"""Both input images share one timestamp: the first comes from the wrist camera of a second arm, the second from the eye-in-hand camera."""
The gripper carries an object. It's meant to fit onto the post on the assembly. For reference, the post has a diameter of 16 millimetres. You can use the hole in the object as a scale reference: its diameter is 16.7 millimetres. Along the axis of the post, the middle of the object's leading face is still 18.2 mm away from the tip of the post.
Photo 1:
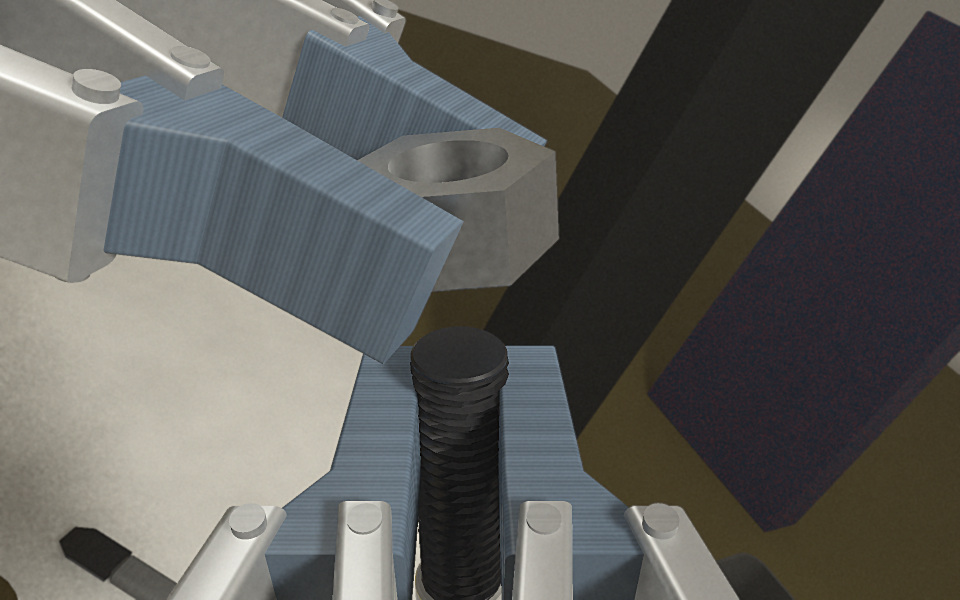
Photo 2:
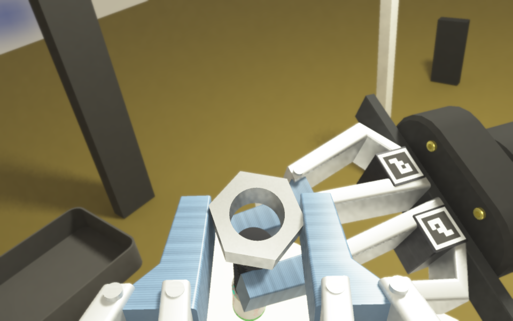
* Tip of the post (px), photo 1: (459, 351)
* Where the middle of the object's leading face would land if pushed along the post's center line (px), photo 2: (253, 246)

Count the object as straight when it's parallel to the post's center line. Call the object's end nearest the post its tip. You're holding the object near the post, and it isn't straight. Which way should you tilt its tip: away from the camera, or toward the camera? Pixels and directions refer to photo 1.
away
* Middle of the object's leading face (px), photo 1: (457, 248)
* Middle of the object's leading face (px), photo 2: (255, 227)
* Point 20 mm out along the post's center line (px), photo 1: (457, 237)
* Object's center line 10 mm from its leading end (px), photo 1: (450, 184)
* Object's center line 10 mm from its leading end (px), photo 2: (256, 217)
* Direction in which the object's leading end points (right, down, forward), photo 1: [0.09, 0.87, 0.48]
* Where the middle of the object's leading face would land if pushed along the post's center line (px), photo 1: (459, 351)
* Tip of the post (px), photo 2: (253, 246)

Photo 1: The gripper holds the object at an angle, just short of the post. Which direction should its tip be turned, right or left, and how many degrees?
Left, 4.9 degrees

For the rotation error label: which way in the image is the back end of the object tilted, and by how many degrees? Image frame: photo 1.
Left, 4.9°
